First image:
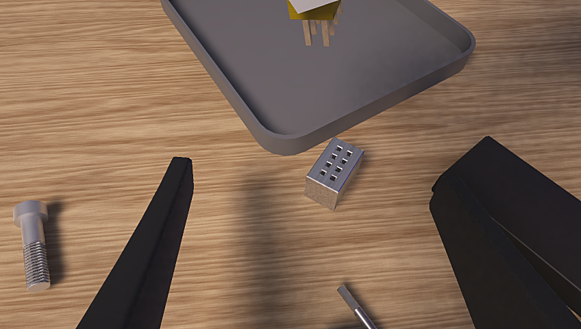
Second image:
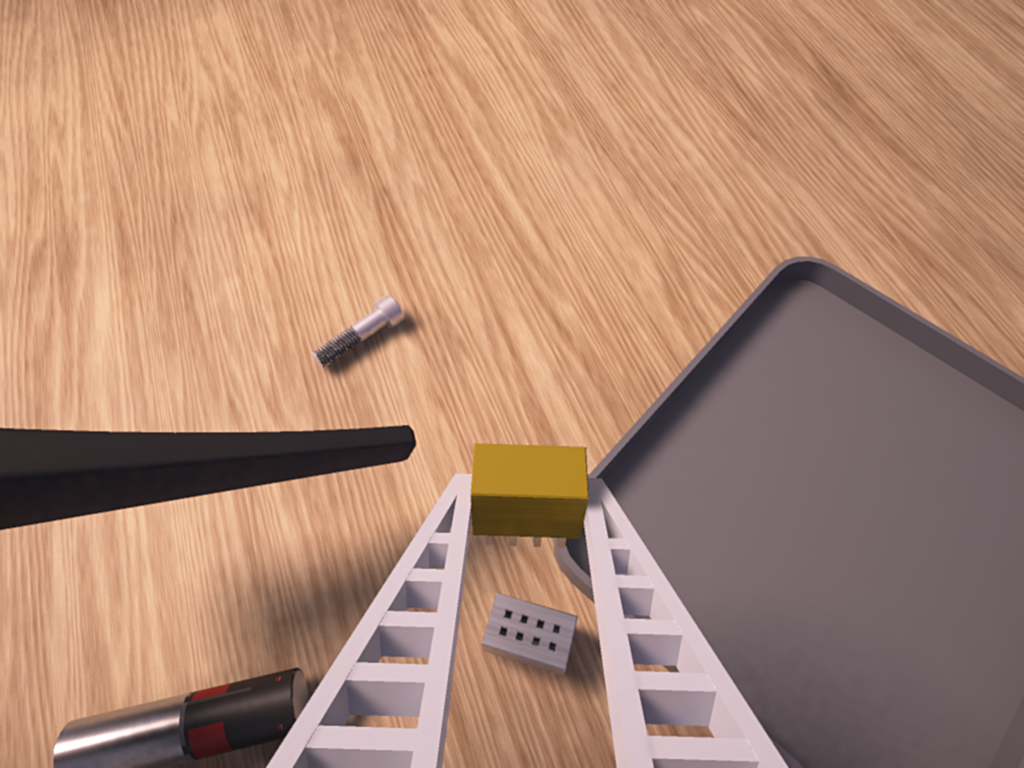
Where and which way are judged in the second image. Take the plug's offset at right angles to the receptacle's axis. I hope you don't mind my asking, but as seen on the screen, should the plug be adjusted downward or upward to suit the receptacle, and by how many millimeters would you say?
Downward, 10.9 mm
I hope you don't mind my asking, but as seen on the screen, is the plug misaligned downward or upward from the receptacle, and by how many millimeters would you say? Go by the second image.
Upward, 10.9 mm
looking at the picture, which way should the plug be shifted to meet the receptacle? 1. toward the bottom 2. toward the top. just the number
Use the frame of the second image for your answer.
1
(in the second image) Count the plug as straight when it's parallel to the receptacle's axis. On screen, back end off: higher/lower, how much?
Higher, 11°
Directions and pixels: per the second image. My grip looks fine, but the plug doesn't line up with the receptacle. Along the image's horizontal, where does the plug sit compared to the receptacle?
To the left of it.
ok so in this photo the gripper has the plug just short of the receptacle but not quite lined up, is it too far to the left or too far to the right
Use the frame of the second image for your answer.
too far to the left
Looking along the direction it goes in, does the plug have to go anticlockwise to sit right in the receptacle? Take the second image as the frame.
No
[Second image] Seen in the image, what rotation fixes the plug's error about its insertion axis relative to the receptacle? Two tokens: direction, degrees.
clockwise 14
